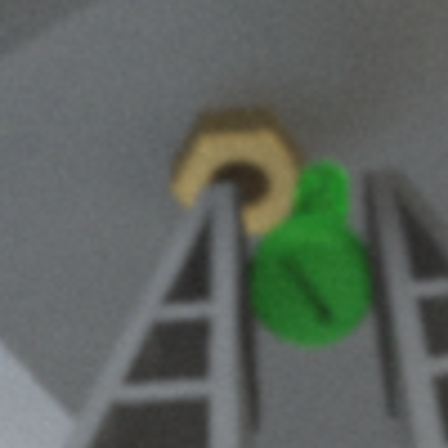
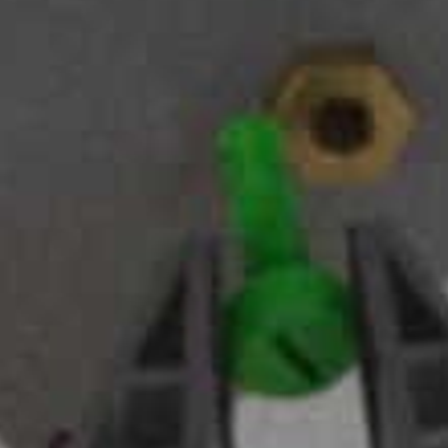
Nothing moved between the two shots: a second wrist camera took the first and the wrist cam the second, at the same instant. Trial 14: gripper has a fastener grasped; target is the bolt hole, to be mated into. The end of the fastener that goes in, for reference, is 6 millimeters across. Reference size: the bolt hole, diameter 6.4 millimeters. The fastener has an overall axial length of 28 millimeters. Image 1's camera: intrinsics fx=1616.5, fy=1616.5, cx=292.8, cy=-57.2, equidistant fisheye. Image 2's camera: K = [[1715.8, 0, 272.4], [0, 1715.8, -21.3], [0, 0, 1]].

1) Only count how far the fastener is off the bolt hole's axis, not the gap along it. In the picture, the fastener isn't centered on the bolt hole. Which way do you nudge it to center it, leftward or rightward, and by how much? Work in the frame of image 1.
Leftward, 9 mm

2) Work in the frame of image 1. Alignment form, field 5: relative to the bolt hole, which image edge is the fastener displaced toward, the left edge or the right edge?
Right edge

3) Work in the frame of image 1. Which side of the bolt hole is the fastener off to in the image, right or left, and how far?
Right, 9 mm

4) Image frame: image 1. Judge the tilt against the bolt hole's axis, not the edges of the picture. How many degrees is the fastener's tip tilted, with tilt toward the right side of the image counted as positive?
5°

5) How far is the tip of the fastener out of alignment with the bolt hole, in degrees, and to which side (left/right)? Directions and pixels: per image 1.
5 degrees, right

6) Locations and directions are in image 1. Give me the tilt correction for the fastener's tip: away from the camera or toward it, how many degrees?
Toward the camera, 14°

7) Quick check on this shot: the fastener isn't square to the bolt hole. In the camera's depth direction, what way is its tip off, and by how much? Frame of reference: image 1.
Away from the camera, 14°

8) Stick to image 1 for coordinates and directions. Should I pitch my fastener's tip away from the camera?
No.
